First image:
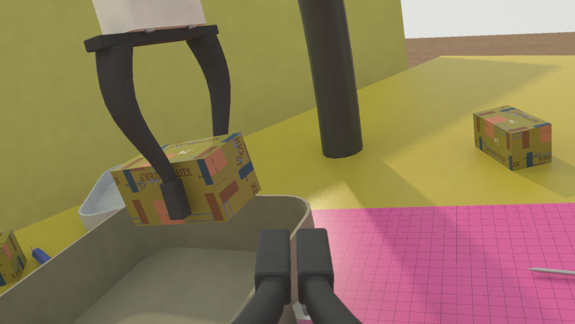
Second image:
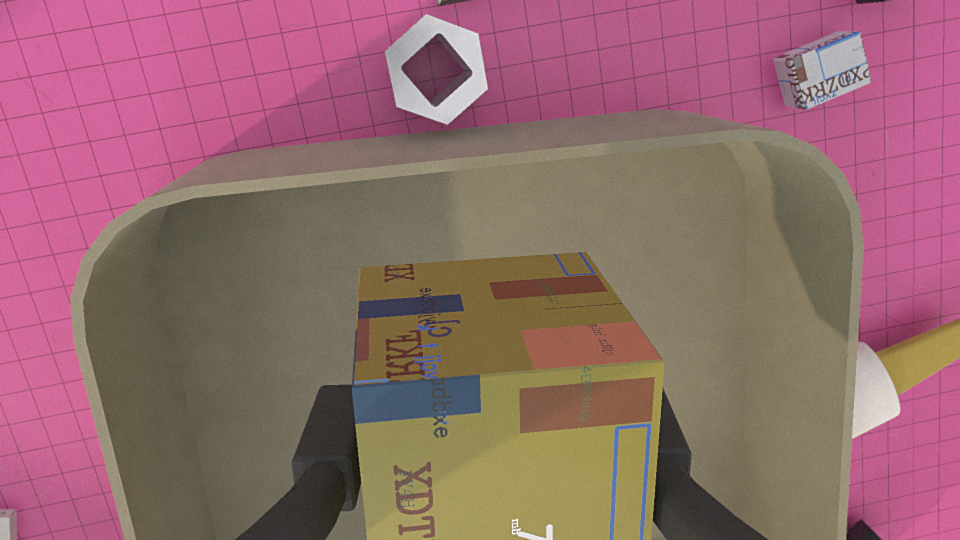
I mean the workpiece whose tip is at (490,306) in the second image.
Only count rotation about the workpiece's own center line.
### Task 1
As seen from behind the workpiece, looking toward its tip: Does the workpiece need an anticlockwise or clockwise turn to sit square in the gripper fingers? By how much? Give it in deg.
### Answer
7° anticlockwise
